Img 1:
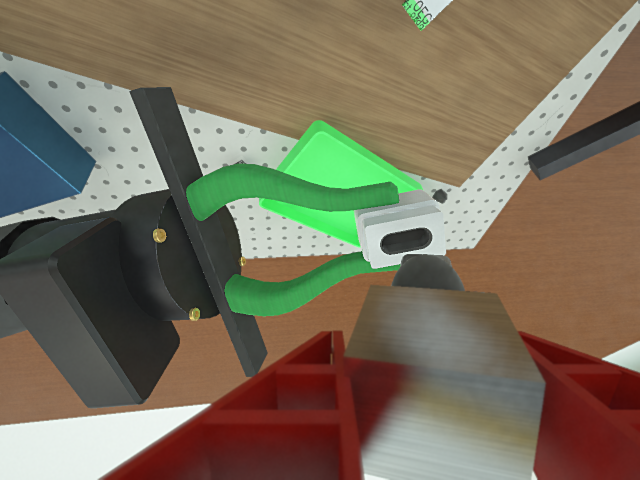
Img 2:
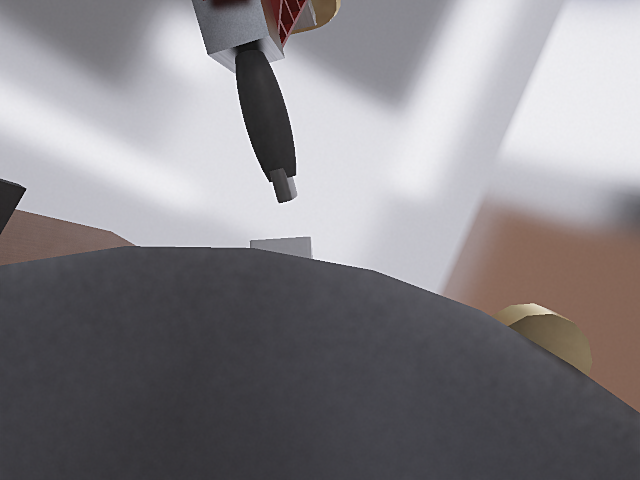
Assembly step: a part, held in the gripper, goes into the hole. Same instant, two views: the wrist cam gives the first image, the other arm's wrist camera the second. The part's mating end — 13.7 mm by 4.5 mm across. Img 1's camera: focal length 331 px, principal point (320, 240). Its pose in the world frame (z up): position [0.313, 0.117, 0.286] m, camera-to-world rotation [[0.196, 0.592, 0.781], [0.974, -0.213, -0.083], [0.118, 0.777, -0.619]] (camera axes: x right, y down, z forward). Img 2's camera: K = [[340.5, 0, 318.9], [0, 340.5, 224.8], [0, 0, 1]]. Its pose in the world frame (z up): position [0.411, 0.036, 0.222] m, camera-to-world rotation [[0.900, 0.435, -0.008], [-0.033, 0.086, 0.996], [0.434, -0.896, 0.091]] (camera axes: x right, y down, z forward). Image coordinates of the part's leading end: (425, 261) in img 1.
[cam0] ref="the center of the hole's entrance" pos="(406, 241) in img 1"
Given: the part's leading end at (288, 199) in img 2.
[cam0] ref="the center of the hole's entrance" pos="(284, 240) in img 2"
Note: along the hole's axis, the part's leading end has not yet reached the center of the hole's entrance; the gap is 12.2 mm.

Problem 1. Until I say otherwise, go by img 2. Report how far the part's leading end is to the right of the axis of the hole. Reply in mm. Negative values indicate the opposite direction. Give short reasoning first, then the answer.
Tip at (288, 199), hole at (284, 240)
Gap along the axis ≈ 12.2 mm
Pushed straight in, it lands at (290, 240)
Its miss has a component of 6.7 px right
Scale that way ≈ 3.43 px/mm
Offset = 6.7 / 3.43 = 2.0 mm
=> 2.0
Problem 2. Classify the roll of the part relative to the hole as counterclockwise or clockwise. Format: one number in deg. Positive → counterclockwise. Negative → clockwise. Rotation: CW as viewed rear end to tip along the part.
-8
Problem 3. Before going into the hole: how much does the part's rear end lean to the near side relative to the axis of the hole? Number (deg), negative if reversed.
14
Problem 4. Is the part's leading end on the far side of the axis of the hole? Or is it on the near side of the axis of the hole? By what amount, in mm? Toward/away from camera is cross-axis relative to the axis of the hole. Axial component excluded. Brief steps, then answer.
Img 2: tip at (288, 199), hole at (284, 240)
Img 1: tip at (425, 261), hole at (406, 241)
Let g be the gap along the axis, d the offset away from img 2's camera, and s the offset to the right in img 2
s ≈ 1.9 mm
In img 2 it looks 12.1 mm out along the axis: 1.0 g - 0.05 d = 12.1
In img 1 it looks 1.6 mm across the axis (right is positive): 0.95 d - 0.31 s = 1.6
Solving: g = 12.2 mm, d = 2.3 mm
=> 2.3 mm to the far side
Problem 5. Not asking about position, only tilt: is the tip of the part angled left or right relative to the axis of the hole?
Right
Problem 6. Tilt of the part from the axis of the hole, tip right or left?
Right
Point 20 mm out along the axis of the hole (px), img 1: (424, 270)
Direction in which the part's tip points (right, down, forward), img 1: [0.28, -0.25, 0.93]
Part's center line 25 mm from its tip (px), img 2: (265, 115)
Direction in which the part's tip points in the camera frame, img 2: [0.25, 0.95, 0.18]
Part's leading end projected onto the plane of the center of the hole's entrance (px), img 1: (414, 244)
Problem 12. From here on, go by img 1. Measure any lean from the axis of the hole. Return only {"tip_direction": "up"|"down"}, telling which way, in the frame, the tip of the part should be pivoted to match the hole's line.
{"tip_direction": "up"}
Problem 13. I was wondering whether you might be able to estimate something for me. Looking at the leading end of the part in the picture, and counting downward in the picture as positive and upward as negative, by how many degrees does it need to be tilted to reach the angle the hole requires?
-7°
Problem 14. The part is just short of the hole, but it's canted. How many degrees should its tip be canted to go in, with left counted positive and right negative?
+17°
